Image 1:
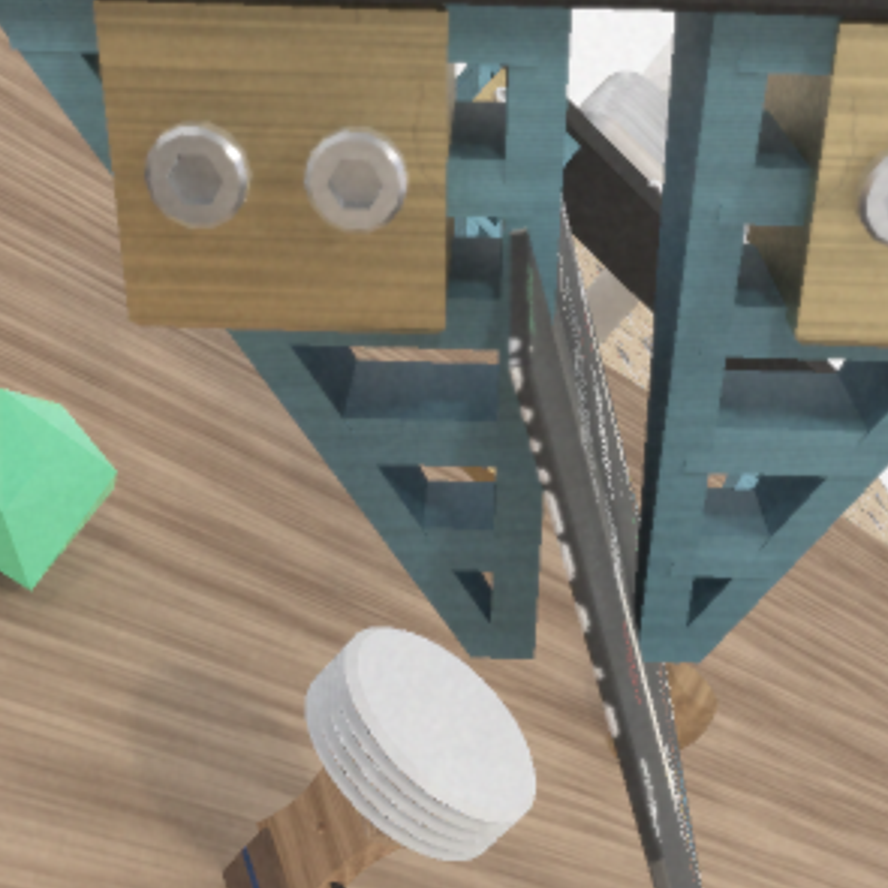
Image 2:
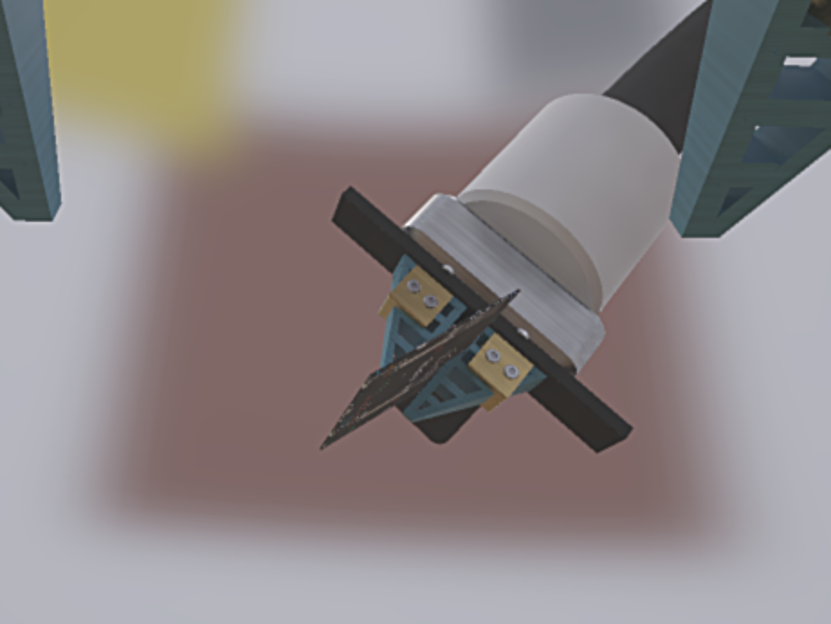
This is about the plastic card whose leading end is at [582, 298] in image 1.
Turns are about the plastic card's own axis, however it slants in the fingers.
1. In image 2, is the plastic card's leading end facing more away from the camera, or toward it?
Toward
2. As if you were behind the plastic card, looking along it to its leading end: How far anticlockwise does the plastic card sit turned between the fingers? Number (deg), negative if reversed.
16.5
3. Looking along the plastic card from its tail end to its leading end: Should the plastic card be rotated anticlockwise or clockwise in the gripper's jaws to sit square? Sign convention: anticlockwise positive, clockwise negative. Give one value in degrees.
-16.5
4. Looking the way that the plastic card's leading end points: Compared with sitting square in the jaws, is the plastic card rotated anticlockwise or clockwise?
Anticlockwise
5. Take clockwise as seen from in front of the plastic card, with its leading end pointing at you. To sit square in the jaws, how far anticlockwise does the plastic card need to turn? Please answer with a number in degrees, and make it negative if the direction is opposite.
16.5
